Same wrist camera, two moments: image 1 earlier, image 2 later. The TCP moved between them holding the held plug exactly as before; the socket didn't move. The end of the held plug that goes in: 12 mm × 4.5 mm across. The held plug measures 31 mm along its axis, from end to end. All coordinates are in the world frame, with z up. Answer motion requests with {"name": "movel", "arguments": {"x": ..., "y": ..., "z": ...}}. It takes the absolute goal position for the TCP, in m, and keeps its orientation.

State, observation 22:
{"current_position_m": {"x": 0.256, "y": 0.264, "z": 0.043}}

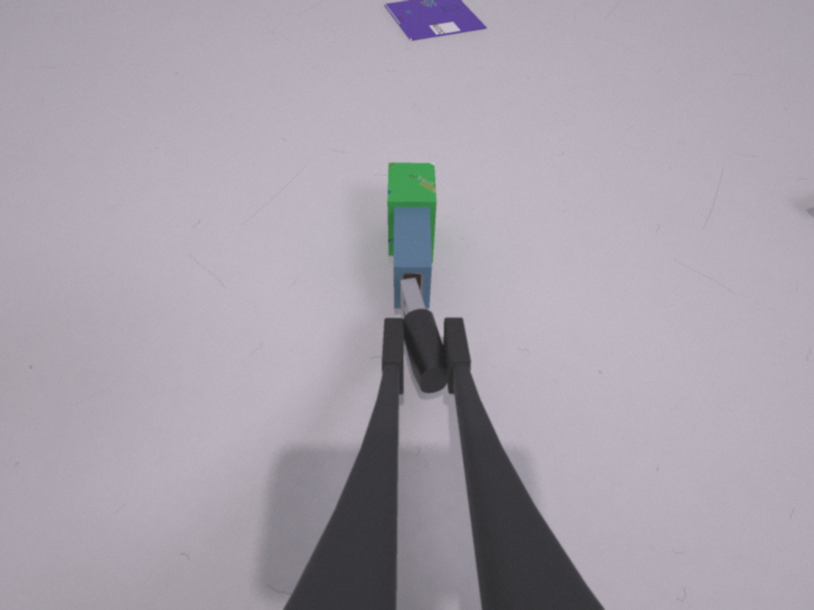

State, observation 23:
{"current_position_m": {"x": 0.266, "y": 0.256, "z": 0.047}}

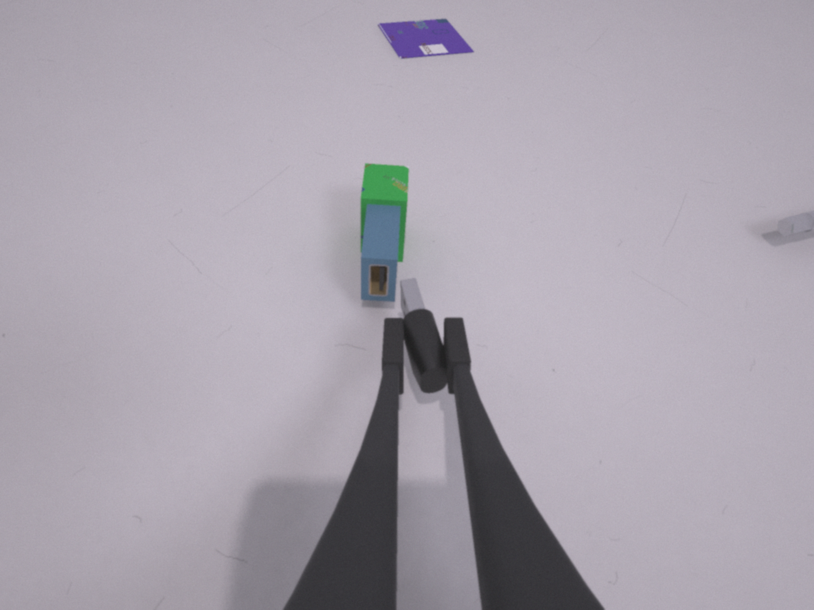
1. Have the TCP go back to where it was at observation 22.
{"name": "movel", "arguments": {"x": 0.256, "y": 0.264, "z": 0.043}}
